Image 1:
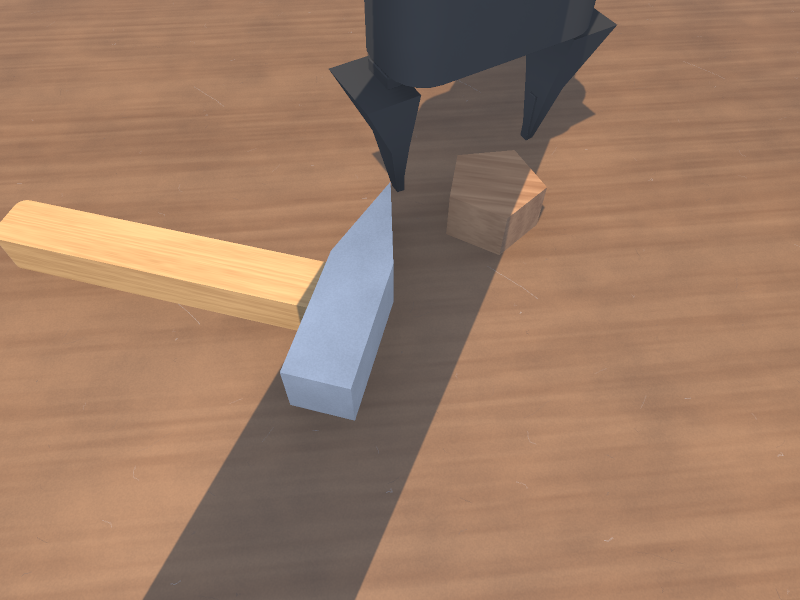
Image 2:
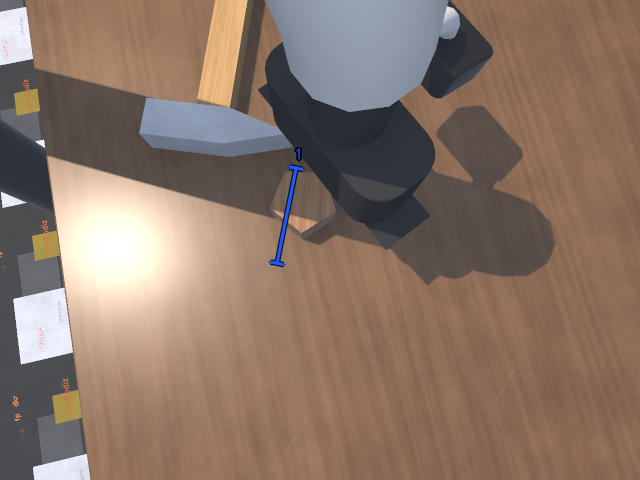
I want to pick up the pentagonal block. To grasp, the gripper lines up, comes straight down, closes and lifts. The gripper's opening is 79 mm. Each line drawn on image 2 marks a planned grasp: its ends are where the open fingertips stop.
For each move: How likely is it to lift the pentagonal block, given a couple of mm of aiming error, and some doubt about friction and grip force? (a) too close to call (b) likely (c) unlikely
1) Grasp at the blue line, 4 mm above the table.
b
